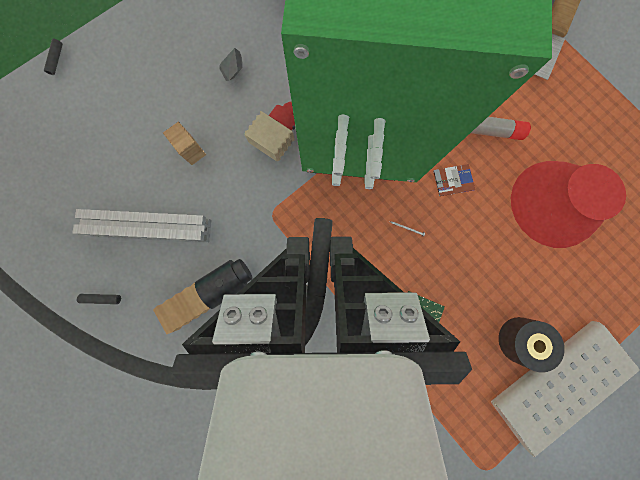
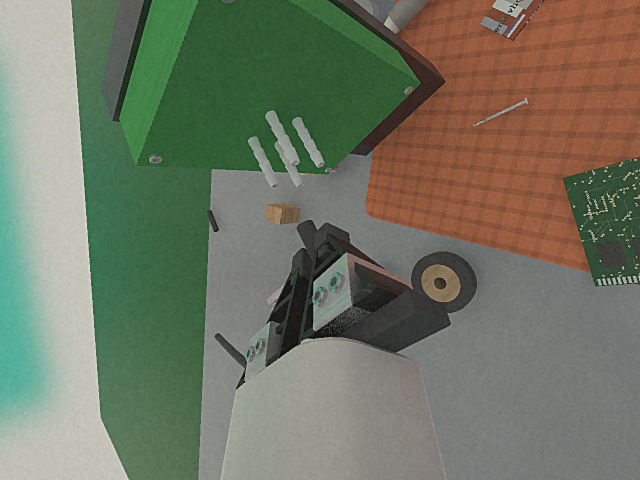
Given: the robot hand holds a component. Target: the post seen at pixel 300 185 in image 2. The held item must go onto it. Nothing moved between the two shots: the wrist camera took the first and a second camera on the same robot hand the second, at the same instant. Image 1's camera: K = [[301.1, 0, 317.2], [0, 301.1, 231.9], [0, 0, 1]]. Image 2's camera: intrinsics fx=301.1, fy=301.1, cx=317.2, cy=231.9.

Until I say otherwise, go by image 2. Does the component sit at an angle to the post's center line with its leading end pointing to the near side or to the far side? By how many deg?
0°
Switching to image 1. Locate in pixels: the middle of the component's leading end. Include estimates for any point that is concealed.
(323,219)
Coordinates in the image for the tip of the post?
(335,184)
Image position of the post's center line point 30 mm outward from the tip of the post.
(329,250)
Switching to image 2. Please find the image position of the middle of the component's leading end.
(304,224)
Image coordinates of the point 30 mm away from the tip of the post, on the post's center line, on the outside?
(330,243)
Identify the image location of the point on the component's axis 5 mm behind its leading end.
(309,234)
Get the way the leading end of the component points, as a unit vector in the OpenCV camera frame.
[-0.44, -0.86, 0.26]
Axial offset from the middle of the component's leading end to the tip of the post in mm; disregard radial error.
17 mm
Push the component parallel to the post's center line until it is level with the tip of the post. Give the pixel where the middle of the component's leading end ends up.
(287,191)
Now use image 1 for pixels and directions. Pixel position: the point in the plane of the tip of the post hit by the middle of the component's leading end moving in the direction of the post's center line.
(327,180)
